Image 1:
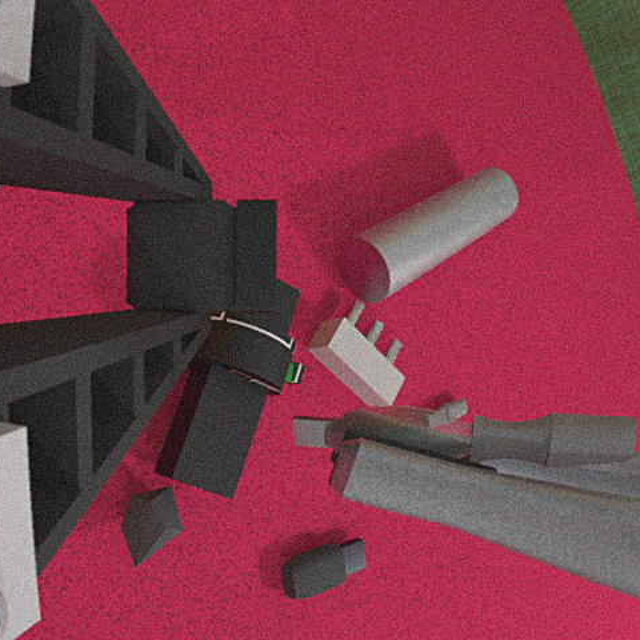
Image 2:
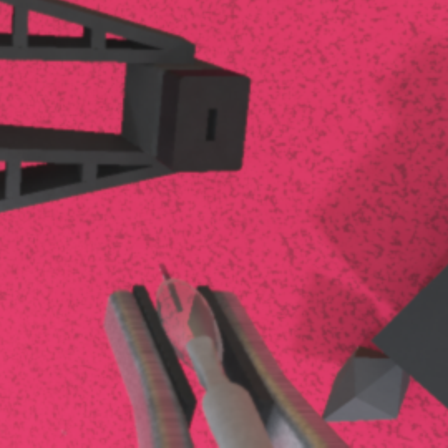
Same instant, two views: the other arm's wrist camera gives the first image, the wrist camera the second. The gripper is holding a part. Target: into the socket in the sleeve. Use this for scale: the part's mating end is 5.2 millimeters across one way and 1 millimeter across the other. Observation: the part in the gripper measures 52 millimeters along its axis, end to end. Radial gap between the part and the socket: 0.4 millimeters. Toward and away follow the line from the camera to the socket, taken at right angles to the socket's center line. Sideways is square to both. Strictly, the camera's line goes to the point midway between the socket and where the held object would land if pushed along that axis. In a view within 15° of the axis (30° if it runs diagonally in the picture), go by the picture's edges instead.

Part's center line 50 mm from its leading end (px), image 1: (617, 439)

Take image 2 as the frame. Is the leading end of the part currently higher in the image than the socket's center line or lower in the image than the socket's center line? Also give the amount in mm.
Lower, 26.7 mm

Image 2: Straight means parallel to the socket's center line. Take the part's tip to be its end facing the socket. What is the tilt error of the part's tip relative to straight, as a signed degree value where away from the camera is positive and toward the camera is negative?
+12.8°

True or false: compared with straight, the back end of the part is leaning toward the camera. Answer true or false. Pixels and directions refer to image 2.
true
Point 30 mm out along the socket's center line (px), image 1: (454, 257)
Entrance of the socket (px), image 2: (211, 124)
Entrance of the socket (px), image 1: (276, 256)
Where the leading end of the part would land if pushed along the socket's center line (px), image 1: (273, 430)
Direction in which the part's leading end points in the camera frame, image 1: [-0.92, 0.01, 0.38]
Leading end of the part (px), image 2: (165, 276)
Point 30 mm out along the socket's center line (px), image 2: (328, 183)
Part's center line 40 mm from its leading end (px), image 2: (233, 419)
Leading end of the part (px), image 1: (294, 430)
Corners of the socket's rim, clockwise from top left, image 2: (208, 108), (217, 108), (214, 140), (205, 140)

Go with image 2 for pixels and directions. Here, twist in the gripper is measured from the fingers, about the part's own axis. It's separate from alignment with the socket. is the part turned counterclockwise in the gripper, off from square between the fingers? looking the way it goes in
yes

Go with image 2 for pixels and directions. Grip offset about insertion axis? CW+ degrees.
-22.7°
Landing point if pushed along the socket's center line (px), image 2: (156, 267)

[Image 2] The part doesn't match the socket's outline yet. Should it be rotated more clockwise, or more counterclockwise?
It should be rotated more clockwise.

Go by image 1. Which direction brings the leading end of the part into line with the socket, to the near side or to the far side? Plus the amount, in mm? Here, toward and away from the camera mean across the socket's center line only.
Far side, 4.4 mm

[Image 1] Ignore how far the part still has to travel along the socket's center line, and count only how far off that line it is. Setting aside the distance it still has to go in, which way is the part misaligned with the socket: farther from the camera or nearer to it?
Nearer
